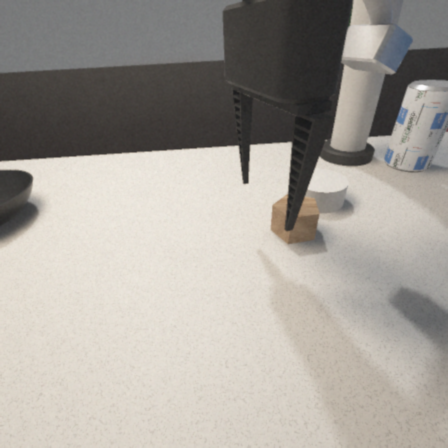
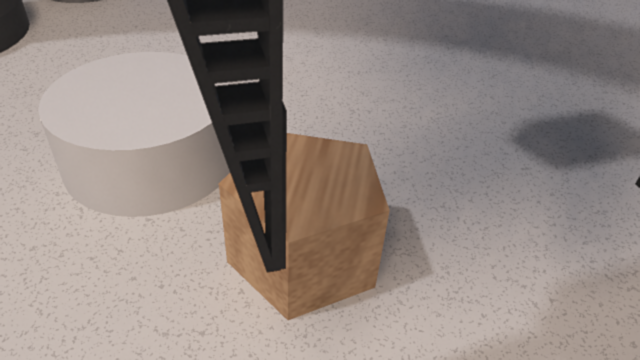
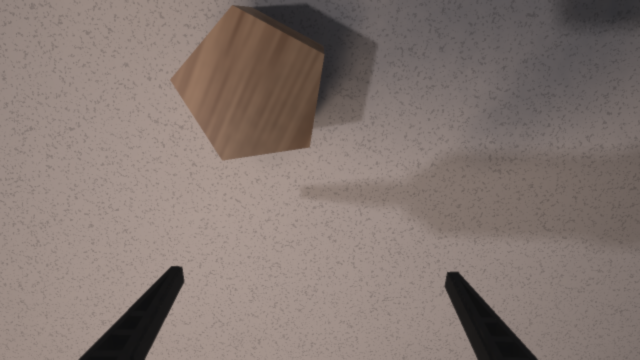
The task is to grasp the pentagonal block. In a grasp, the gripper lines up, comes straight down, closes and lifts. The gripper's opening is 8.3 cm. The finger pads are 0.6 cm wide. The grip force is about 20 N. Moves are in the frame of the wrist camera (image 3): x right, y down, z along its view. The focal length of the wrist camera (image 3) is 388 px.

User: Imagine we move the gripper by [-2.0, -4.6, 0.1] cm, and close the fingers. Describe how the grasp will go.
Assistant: The fingers miss it, and close on air.
